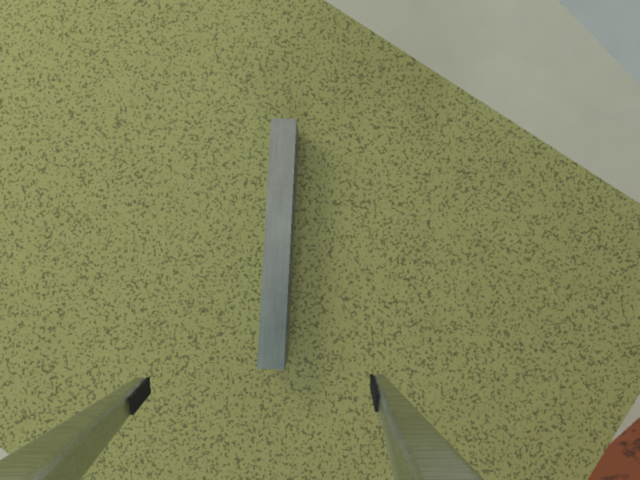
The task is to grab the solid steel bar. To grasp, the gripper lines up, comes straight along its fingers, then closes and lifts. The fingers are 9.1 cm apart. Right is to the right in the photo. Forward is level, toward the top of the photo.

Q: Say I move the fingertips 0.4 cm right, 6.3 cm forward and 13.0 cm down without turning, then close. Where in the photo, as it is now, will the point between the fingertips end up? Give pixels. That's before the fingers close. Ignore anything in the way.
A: (295, 254)

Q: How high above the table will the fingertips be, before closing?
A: 1.3 cm

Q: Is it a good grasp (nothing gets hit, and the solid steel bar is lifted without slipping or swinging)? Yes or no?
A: Yes

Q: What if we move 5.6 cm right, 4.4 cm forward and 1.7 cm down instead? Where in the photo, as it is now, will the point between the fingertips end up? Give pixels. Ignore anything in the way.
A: (387, 277)

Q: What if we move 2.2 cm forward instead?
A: (260, 328)

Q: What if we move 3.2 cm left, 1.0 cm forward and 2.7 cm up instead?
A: (157, 373)

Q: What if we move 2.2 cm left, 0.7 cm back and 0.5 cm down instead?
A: (209, 396)
